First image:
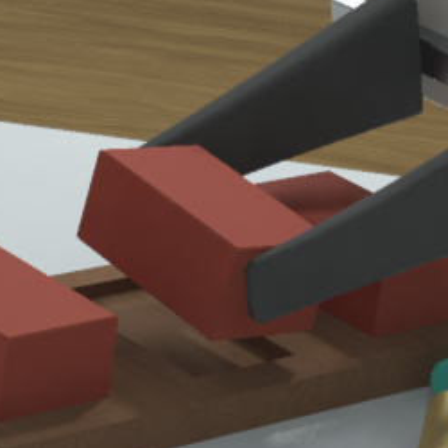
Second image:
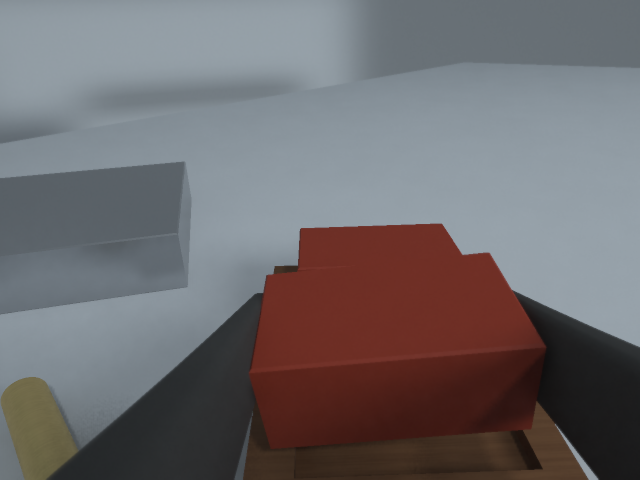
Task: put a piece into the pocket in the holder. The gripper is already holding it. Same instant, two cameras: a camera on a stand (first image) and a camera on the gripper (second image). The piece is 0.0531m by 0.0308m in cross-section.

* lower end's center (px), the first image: [191, 284]
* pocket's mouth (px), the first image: [172, 323]
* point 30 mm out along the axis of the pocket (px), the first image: [188, 205]
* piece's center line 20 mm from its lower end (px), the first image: [213, 208]
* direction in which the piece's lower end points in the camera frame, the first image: [-0.24, 0.89, 0.38]
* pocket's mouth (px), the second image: [404, 416]
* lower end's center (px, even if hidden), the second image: [388, 382]
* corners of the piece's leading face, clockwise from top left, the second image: [284, 346], [482, 328], [527, 428], [274, 448]
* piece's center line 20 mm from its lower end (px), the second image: [384, 316]
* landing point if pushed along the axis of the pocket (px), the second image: [387, 418]
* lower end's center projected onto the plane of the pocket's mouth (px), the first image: [185, 329]
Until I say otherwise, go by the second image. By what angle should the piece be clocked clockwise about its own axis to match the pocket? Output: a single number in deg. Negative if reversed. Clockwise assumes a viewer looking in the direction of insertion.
-2
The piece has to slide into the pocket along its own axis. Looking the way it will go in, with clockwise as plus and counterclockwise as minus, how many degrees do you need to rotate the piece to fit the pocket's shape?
-2°
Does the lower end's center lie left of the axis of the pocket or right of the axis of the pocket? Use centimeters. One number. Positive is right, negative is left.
-0.4
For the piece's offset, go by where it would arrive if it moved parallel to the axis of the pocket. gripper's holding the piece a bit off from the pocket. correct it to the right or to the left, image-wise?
to the right
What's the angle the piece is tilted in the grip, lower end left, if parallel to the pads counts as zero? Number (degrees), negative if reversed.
-5
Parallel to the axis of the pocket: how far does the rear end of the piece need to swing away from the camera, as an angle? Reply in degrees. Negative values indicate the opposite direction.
6
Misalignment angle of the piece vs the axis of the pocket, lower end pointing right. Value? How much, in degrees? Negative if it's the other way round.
4
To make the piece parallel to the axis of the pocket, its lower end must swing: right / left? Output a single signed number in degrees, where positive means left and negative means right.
4
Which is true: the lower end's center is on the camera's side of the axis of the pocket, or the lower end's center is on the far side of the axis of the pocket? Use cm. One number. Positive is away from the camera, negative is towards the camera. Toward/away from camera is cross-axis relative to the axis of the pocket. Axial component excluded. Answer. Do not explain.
-0.1
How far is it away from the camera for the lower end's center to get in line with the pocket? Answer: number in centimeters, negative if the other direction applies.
0.1
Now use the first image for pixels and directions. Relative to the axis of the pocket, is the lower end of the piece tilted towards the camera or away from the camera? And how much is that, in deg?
away, 1°
